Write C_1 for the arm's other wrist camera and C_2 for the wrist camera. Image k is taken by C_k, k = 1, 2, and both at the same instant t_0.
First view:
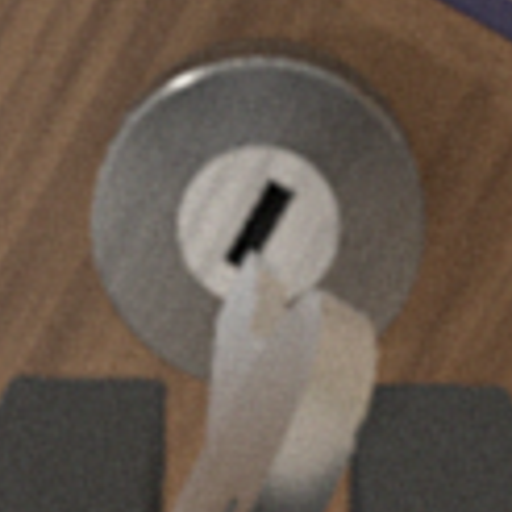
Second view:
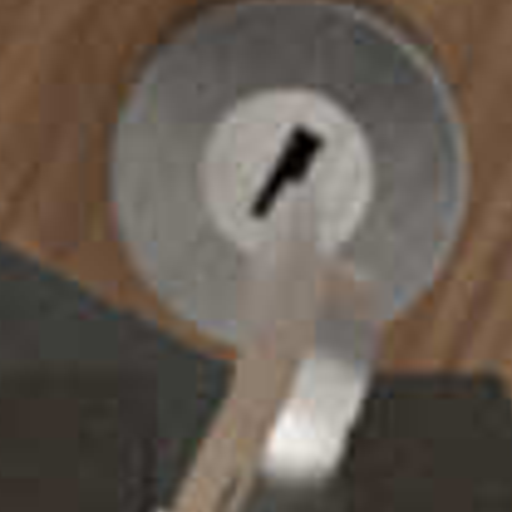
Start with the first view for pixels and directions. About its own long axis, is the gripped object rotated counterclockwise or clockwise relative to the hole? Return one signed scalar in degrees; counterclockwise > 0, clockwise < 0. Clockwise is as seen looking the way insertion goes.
0
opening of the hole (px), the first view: (258, 226)
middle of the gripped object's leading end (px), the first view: (257, 272)
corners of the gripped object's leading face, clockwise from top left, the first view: (251, 250), (279, 266), (264, 293), (236, 277)
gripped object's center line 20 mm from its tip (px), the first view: (255, 353)
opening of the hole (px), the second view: (287, 175)
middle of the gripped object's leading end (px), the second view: (281, 226)
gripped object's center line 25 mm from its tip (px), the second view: (270, 341)
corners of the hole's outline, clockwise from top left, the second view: (296, 122), (327, 138), (278, 229), (247, 213)
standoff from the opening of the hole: 13.7 mm
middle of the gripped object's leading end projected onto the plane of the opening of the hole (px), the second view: (286, 175)
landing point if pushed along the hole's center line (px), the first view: (259, 226)
